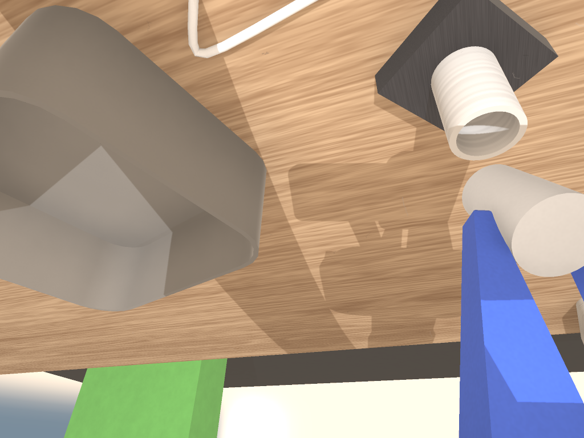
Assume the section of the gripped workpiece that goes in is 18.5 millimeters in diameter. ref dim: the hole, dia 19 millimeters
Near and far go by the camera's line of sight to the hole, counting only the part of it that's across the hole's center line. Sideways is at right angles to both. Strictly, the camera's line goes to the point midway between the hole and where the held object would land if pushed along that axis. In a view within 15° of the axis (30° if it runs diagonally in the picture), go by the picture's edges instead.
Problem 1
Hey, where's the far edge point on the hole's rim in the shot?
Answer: x=493, y=152
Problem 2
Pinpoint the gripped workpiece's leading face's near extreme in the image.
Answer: x=477, y=170
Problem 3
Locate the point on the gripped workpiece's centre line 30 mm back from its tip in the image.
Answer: x=558, y=236
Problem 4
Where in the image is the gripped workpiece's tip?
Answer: x=492, y=193
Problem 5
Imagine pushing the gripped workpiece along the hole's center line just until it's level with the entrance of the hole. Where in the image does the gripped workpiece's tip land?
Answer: x=470, y=134
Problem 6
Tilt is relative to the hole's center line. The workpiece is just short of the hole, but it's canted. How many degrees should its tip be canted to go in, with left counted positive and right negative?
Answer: -18°
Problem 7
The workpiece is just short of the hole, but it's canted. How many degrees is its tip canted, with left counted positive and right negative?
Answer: +18°
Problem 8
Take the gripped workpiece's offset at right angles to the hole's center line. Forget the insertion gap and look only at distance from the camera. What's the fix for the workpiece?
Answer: Move it away from the camera.
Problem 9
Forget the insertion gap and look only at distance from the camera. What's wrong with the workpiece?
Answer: Too close to the camera.
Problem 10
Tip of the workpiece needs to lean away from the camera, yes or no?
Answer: No
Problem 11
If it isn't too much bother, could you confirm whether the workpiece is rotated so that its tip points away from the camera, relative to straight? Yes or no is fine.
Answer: Yes
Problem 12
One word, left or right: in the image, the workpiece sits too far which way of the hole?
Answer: left
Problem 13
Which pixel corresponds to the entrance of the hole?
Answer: x=487, y=135
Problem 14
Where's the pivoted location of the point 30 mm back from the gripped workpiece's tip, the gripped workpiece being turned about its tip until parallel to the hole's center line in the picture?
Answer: x=527, y=289
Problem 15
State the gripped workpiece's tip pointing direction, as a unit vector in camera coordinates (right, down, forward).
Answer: [0.03, -0.37, 0.93]
